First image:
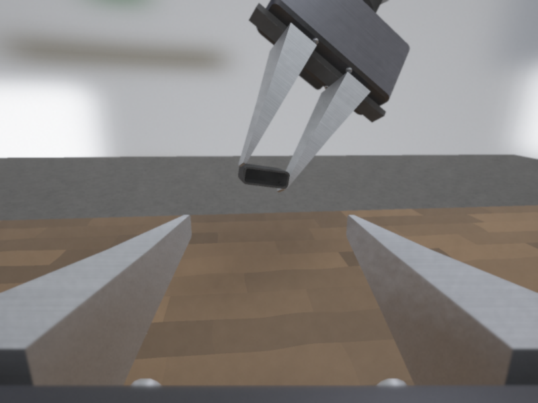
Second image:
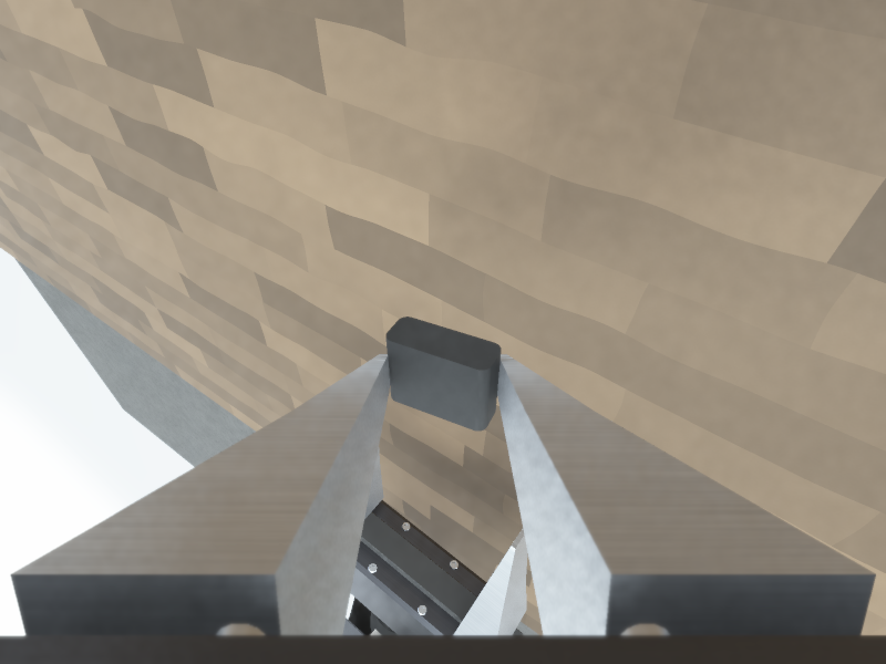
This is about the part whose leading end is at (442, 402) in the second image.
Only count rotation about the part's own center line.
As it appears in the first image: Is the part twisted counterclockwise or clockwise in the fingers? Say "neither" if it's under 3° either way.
Counterclockwise
